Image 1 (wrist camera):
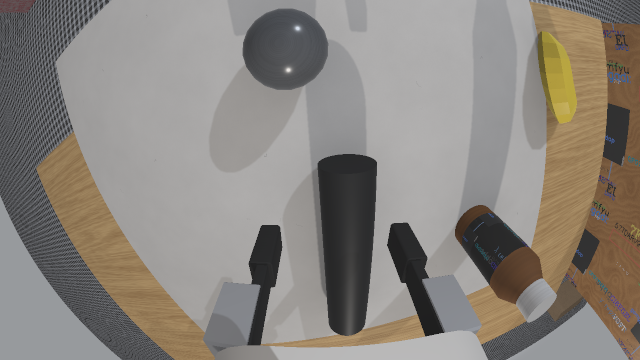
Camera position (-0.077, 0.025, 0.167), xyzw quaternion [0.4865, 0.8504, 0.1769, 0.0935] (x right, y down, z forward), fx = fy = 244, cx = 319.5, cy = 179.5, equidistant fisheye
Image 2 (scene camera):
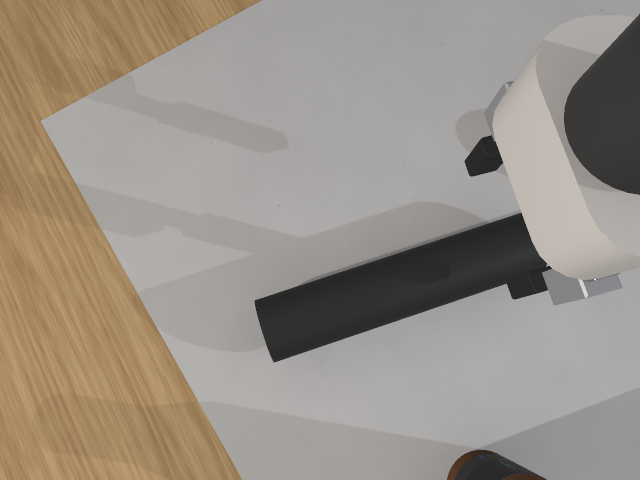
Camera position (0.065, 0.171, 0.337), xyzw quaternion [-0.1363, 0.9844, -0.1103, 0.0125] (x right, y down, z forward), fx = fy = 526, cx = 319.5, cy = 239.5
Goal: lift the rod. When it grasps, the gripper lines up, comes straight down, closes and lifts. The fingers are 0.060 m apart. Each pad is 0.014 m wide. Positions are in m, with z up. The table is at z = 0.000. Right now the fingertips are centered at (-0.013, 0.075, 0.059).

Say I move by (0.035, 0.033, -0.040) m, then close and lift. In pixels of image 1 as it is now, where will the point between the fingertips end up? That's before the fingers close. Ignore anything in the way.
(343, 254)

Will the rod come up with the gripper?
Yes.
